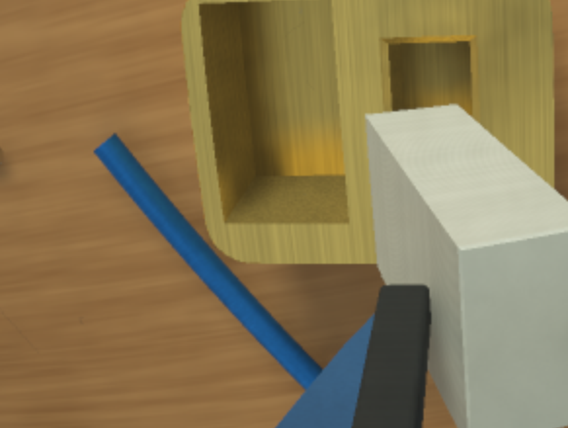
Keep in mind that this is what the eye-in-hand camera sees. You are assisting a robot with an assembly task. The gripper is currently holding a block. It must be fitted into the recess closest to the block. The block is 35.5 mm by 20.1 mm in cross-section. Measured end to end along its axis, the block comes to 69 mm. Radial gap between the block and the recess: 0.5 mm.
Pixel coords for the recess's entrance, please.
(431, 112)
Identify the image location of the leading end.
(415, 186)
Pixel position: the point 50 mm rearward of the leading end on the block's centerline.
(488, 288)
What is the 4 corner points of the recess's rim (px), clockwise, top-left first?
(387, 45), (469, 42), (474, 177), (395, 179)
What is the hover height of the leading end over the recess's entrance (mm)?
37.4 mm
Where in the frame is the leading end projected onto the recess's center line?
(423, 162)
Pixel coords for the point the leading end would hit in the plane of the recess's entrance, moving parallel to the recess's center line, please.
(424, 133)
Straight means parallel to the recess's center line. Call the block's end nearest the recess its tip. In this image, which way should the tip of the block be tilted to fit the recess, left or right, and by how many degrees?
Right, 17 degrees
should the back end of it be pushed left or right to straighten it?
left
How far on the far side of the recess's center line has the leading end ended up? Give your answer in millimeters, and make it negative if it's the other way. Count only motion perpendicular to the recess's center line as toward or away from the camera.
5.9
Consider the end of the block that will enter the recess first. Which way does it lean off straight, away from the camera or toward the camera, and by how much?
Away from the camera, 4°
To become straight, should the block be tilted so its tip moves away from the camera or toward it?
It should be tilted so its tip moves toward the camera.
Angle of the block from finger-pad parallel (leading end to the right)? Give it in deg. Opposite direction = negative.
-18
